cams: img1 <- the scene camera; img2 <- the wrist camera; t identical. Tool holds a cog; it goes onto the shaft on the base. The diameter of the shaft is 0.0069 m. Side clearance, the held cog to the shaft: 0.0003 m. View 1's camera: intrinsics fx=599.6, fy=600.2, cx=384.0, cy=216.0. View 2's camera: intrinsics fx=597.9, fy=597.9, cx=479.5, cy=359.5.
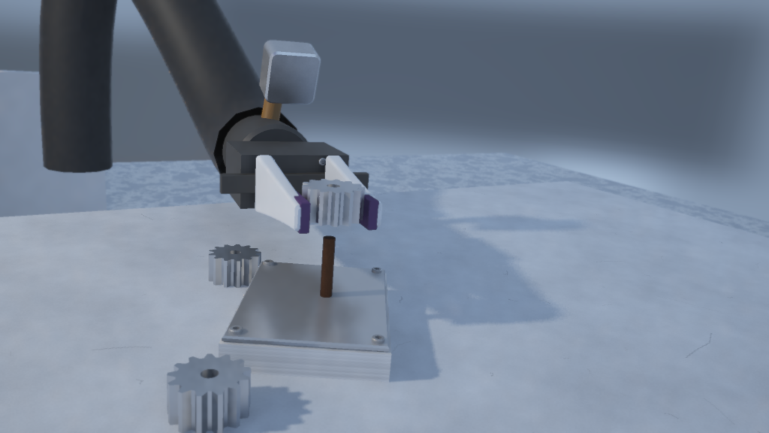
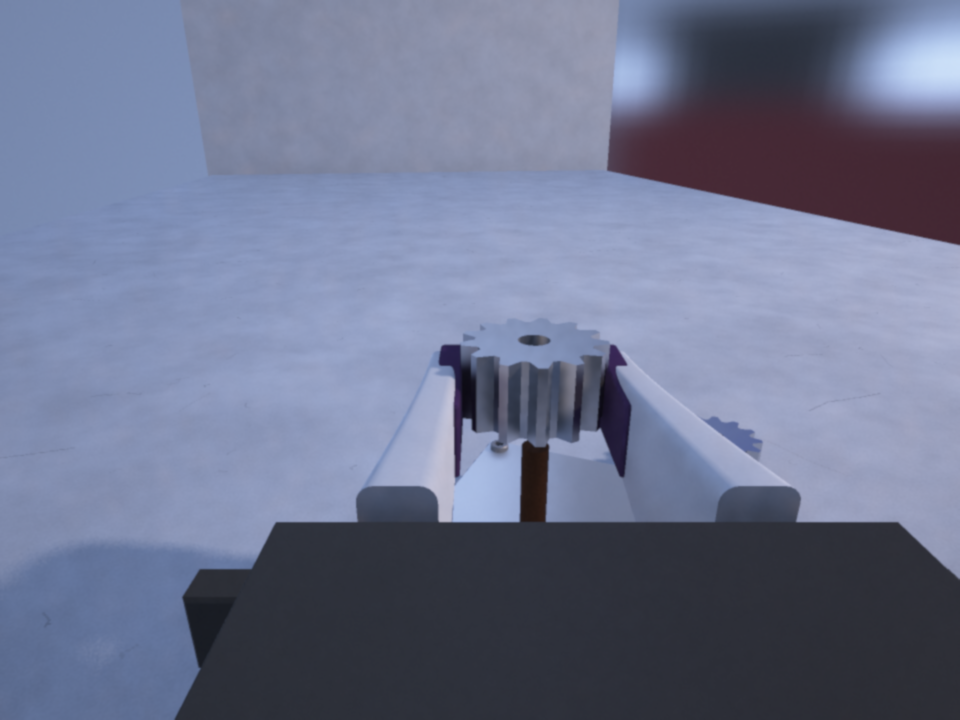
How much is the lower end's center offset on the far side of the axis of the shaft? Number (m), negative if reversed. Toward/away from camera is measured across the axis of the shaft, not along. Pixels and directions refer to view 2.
-0.0021
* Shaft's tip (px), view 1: (329, 237)
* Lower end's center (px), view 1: (331, 218)
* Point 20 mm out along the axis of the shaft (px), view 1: (331, 202)
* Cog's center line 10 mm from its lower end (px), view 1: (332, 200)
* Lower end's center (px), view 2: (531, 411)
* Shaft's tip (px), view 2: (535, 445)
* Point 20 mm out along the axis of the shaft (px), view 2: (538, 371)
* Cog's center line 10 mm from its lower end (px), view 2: (533, 373)
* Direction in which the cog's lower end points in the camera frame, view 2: [0.00, 0.93, 0.37]
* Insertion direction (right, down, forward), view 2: [0.00, 0.93, 0.37]
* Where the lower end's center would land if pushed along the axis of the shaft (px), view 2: (530, 450)
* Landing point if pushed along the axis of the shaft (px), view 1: (330, 236)

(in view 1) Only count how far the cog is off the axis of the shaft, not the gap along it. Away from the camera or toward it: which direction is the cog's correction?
Toward the camera.

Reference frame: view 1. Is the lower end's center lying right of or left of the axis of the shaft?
Right
